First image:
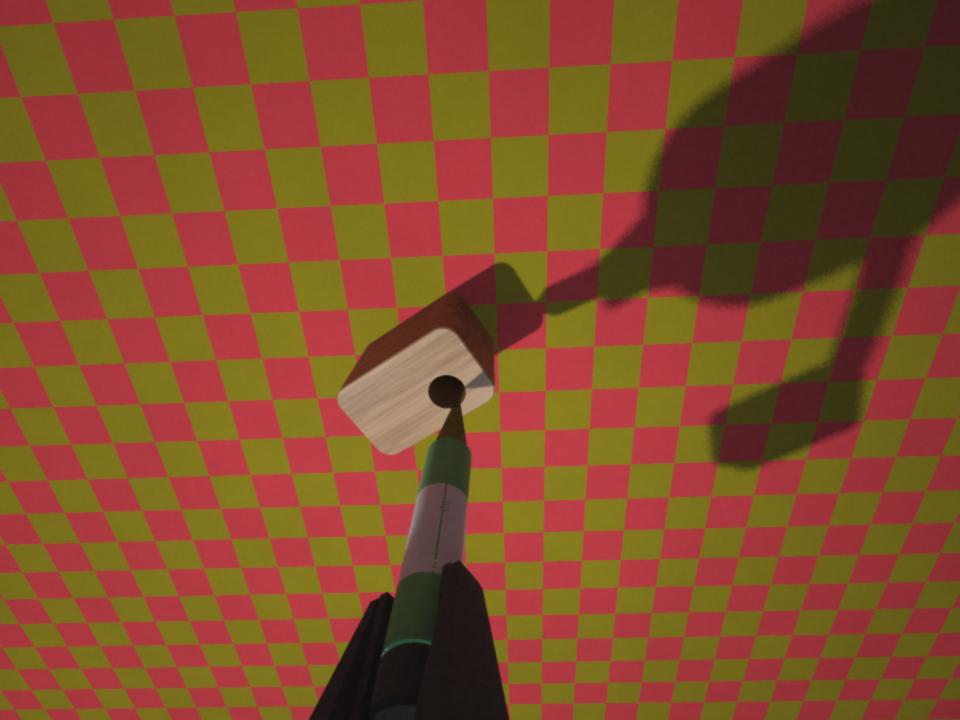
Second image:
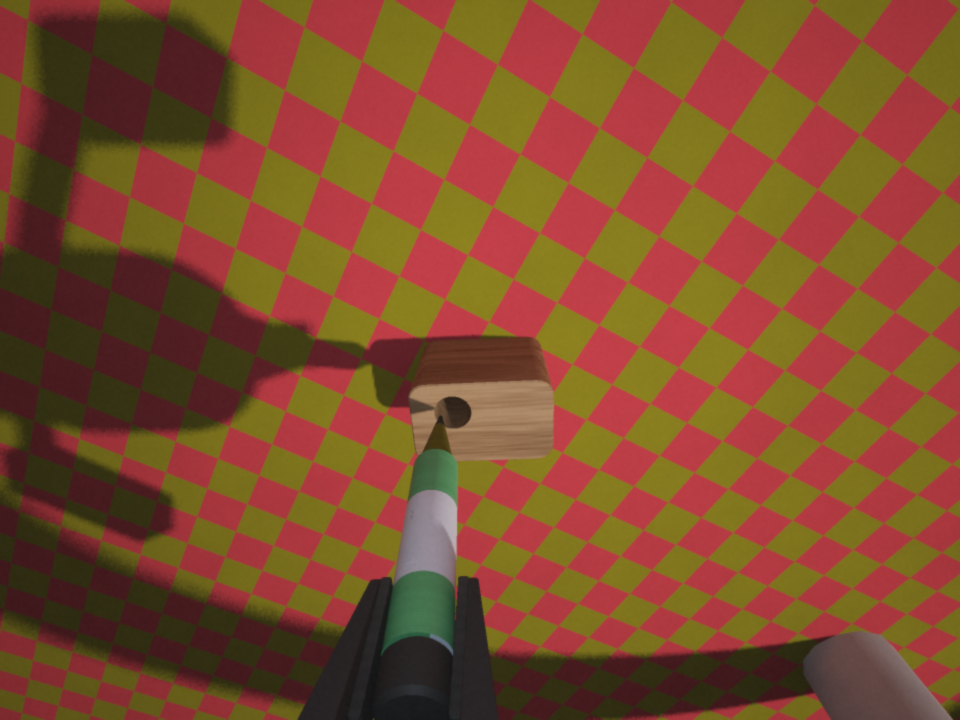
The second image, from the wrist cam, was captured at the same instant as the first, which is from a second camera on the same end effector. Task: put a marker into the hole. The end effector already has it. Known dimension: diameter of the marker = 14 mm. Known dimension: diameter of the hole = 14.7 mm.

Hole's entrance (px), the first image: (447, 392)
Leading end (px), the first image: (457, 399)
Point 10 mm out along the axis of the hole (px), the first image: (444, 404)
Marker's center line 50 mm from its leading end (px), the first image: (443, 494)
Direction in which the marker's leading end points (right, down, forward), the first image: [0.04, -0.45, 0.89]
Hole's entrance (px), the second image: (452, 412)
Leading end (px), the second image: (440, 416)
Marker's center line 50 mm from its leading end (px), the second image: (432, 503)
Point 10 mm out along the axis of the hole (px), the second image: (451, 426)
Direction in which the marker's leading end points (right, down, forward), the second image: [-0.03, -0.37, 0.93]
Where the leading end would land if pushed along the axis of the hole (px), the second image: (442, 408)
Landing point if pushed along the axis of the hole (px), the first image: (458, 391)
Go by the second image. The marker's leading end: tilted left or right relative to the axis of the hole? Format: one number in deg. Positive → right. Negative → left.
-2.4
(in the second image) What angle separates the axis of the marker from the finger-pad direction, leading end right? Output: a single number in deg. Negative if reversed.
-2.8
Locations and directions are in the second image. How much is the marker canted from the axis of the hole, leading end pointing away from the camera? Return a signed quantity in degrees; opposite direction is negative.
2.4
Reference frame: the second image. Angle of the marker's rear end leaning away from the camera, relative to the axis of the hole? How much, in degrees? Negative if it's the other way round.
-2.4
